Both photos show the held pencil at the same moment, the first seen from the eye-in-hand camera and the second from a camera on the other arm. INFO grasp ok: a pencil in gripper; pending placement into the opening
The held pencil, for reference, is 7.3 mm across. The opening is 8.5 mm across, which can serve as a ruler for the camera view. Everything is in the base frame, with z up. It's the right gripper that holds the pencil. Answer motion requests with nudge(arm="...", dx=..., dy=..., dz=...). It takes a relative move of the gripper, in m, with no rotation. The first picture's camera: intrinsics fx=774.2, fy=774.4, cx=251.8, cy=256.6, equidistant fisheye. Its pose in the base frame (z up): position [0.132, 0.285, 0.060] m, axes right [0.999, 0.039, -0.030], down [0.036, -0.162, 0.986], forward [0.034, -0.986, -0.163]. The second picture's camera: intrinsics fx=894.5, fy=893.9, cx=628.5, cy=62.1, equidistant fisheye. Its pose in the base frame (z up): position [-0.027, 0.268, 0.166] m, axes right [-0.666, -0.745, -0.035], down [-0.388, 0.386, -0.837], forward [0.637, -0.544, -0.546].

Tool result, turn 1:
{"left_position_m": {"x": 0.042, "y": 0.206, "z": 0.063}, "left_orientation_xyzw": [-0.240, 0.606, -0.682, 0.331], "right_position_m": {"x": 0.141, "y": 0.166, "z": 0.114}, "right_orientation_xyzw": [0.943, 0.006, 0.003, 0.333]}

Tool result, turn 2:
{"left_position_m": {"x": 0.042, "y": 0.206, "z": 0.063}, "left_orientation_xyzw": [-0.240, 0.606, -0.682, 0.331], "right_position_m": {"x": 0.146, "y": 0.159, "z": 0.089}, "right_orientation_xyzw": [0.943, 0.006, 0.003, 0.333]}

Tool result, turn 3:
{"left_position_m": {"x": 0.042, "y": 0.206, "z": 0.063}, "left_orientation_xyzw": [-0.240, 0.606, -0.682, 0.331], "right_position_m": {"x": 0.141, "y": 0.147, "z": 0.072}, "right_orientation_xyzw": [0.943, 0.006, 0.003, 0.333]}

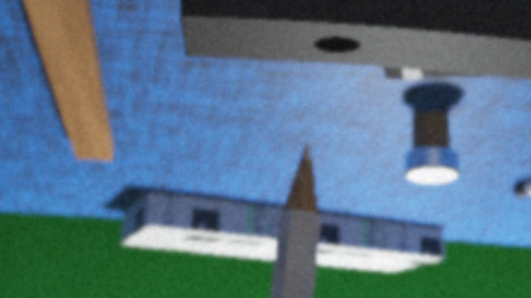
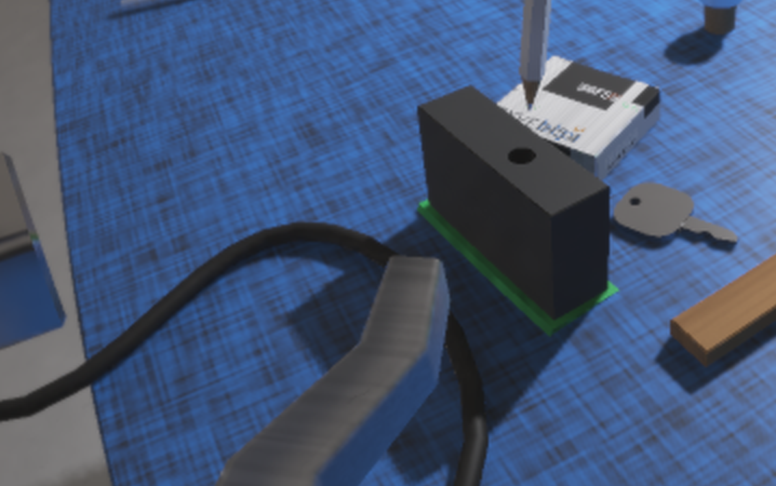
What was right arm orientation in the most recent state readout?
[0.943, 0.006, 0.003, 0.333]
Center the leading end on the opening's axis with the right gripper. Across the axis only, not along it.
nudge(arm="right", dx=0.005, dy=0.000, dz=0.000)
